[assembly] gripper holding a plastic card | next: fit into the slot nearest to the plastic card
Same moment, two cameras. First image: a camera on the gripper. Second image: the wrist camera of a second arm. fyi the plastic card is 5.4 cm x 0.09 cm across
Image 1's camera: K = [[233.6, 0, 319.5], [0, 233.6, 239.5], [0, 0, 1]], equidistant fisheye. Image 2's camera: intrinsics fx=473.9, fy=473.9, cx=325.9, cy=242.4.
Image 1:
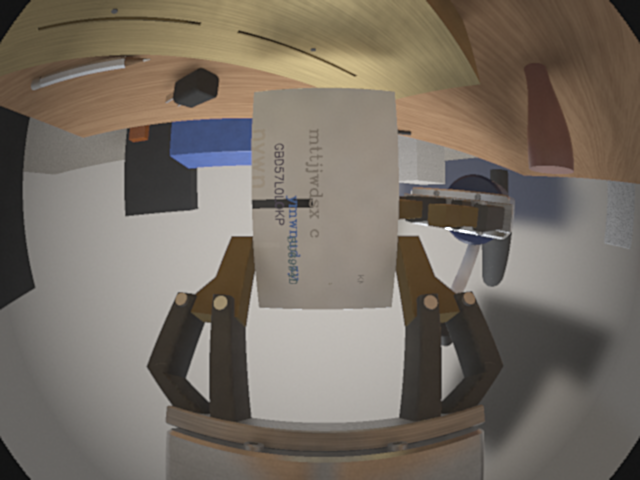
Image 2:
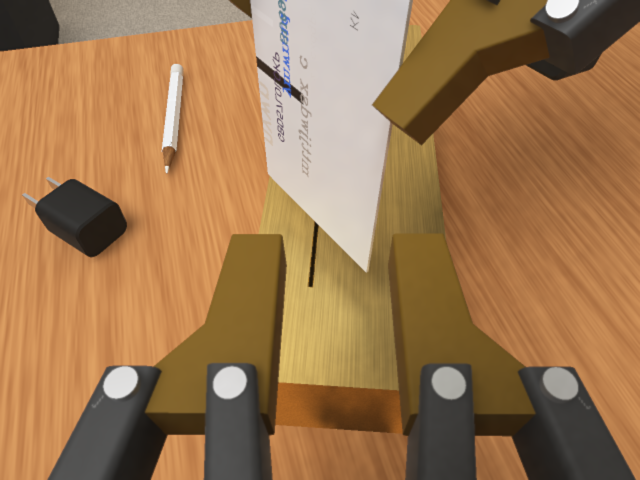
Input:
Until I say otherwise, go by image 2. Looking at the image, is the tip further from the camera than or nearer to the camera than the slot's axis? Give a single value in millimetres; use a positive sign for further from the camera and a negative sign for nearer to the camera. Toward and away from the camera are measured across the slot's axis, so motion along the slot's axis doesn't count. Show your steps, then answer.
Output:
Image 2: tip at (314, 219), slot at (316, 223)
Image 1: tip at (324, 87), slot at (306, 53)
Let g be the gap along the axis, d the offset away from image 2's camera, and s the offset to the right in image 2
s ≈ -0.8 mm
In image 2 it looks 1.6 mm out along the axis: 0.65 g + 0.76 d = 1.6
In image 1 it looks 13.5 mm out along the axis: 0.82 g - 0.32 d - 0.48 s = 13.5
Solving: g = 12.6 mm, d = -8.7 mm
=> -8.7
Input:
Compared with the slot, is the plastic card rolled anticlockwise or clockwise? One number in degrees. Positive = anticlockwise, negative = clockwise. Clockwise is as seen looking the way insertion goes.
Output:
42
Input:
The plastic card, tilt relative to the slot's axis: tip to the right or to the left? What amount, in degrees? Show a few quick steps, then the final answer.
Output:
Tip at (314, 219)
50 mm back along its center line: (314, 88)
If it were straight, that would be at (314, 88)
The difference has a component of 0.0 px to the left
At about 3.98 px/mm, that's 0.0 / 3.98 = 0.0 mm
Its tail end leans asin(0.0 / 50) = 0° that way
=> 0°
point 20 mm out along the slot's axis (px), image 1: (306, 98)
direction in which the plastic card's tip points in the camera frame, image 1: [-0.01, -0.98, -0.18]
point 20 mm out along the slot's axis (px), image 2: (316, 185)
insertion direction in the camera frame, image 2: [-0.02, 0.61, 0.79]
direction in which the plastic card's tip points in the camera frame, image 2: [-0.02, 0.61, 0.79]
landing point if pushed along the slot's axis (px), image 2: (314, 242)
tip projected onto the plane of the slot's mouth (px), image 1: (324, 61)
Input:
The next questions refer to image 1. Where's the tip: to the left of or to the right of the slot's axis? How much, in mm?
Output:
right, 6.6 mm
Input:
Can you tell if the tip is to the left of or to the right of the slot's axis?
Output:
right
